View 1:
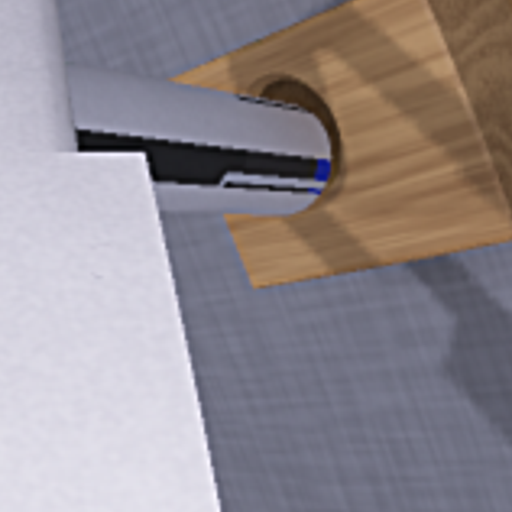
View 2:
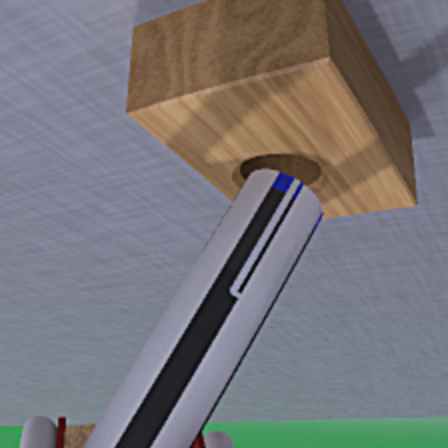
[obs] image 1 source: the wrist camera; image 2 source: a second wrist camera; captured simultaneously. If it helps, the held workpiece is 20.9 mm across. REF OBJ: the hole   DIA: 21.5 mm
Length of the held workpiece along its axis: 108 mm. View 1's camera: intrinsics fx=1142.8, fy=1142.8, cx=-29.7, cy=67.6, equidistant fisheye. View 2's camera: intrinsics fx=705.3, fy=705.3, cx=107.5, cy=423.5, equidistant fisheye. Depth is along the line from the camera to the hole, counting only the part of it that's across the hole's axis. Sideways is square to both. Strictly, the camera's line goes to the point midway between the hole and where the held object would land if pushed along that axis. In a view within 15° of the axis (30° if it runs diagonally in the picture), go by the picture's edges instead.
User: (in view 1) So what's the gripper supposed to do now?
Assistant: Swing the held workpiece's back end 17° toward the bottom of the picture and 20° to the far side, pivoting on its tip. Shift the held workpiece 3 mm toward the top of the picture and 3 mm to the far side. Then guide it straight in.
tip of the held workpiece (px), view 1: (282, 159)
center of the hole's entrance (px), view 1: (289, 135)
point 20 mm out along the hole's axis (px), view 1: (221, 172)
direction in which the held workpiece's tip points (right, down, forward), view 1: [0.71, 0.12, 0.69]
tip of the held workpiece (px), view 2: (284, 198)
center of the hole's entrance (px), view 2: (280, 178)
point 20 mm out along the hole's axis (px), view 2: (280, 248)
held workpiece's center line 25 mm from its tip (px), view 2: (239, 275)
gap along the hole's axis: 8 mm
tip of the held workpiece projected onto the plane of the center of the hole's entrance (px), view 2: (284, 169)
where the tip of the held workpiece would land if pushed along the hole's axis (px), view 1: (308, 144)
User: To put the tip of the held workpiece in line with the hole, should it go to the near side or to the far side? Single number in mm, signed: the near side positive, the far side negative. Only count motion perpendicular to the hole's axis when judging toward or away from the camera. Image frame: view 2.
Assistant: -5
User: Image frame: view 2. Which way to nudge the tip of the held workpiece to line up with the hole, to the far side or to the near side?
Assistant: far side
